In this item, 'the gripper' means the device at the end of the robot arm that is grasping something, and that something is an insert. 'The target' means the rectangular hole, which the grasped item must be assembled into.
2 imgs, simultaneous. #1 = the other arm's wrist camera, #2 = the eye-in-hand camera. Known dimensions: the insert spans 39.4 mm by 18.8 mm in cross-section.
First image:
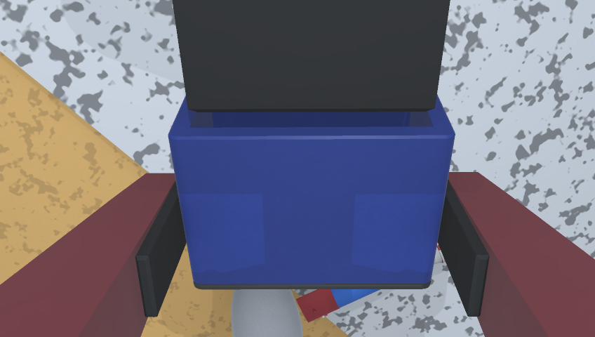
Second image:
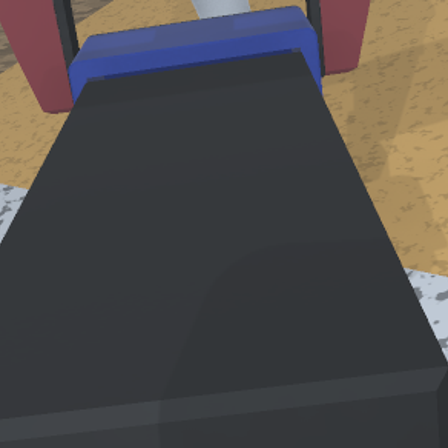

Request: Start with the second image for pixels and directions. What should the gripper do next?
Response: It's lined up and straight, so push it straight in.
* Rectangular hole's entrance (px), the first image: (311, 101)
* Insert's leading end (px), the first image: (311, 90)
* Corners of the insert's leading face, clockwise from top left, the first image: (212, 71), (409, 71), (425, 111), (197, 112)
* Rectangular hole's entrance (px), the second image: (199, 114)
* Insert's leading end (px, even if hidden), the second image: (199, 117)
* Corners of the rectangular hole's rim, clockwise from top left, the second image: (86, 78), (300, 47), (310, 149), (103, 178)
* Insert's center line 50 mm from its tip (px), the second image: (197, 188)
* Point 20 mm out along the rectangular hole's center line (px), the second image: (199, 138)
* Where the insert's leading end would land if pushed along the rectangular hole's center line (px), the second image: (199, 114)
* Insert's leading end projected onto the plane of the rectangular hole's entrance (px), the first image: (311, 100)
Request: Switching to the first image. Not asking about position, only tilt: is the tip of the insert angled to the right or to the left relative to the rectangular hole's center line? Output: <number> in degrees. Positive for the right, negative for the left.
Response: 0
